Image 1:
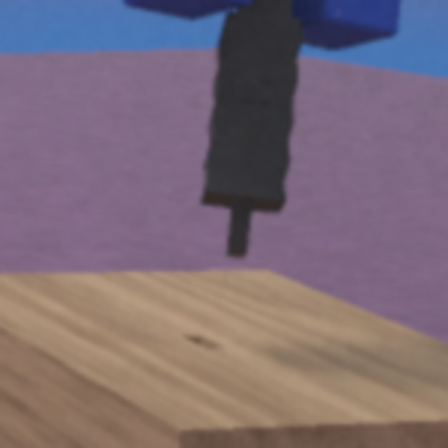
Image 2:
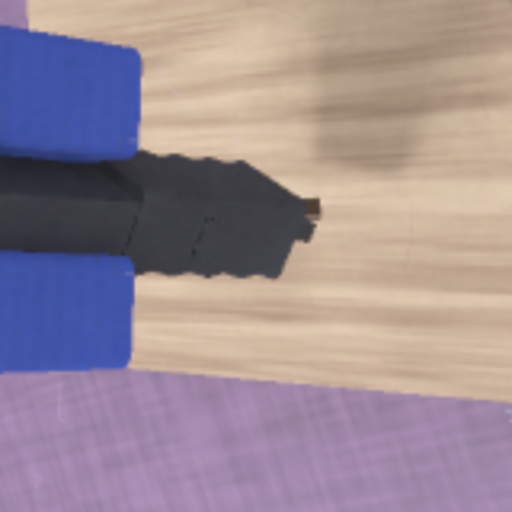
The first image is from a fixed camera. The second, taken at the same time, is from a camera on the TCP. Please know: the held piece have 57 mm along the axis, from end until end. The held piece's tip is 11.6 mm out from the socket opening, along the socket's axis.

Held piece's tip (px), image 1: [236, 254]
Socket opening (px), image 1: [203, 342]
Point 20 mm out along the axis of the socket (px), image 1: [215, 173]
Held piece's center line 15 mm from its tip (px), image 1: [250, 126]
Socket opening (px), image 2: [295, 209]
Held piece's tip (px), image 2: [295, 221]
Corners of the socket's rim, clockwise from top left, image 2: [270, 198], [320, 197], [321, 220], [272, 220]
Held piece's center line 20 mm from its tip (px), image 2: [156, 211]
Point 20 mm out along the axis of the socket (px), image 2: [206, 231]
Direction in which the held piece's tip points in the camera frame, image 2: [0.81, 0.06, 0.59]
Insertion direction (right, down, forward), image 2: [0.63, -0.11, 0.77]
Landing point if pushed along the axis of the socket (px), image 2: [343, 208]
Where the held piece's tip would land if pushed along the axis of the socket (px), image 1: [229, 354]
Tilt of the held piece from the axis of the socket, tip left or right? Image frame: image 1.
Left
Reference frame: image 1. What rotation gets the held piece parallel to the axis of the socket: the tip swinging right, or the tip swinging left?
Right
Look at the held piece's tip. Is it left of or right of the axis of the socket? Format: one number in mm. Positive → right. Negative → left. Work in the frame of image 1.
3.0
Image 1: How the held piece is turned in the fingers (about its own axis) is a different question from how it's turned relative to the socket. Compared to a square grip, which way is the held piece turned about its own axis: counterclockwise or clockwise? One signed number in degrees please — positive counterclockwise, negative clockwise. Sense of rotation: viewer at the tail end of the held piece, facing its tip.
-26.5
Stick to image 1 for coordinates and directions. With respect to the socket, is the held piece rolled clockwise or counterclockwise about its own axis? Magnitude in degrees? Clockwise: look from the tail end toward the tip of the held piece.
Clockwise, 26.5°
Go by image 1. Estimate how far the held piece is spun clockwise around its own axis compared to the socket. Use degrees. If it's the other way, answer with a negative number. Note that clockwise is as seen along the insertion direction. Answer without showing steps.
26.5
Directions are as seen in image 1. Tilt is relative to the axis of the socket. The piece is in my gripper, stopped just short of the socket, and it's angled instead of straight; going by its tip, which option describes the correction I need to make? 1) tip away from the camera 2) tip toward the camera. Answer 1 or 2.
1
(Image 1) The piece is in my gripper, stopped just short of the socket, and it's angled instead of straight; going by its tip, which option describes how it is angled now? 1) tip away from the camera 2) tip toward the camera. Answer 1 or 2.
2
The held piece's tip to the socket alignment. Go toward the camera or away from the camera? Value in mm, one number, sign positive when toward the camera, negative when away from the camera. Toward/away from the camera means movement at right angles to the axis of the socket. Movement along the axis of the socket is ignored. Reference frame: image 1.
-5.5
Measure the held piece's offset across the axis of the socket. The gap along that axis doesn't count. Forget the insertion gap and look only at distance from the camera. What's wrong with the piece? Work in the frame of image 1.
Too close to the camera.
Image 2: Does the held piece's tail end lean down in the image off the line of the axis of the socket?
No
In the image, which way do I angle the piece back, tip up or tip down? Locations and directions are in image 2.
Tip up
